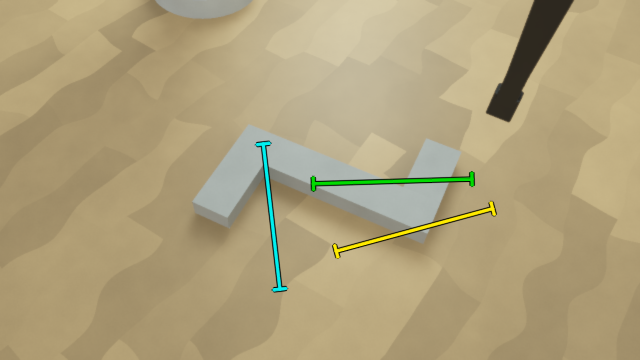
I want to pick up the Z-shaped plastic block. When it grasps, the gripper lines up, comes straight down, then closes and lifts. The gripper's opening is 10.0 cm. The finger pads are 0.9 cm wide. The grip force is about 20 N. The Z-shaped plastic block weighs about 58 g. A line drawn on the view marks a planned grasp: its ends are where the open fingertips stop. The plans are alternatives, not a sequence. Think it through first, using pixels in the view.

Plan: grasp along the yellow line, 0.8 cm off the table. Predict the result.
Open fingertips: [336, 251] and [492, 208]
Way in: clear.
The fingers overlap it by 0.5 cm from their tips.
They only catch its edge, so the first finger pushes it aside.
Answer: A finger catches its edge, and pushes it aside.

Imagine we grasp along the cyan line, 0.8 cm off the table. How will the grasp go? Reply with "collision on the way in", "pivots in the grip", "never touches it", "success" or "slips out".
Open fingertips: [263, 143] and [279, 289]
Way in: a finger hits the Z-shaped plastic block at [253, 131].
Answer: collision on the way in
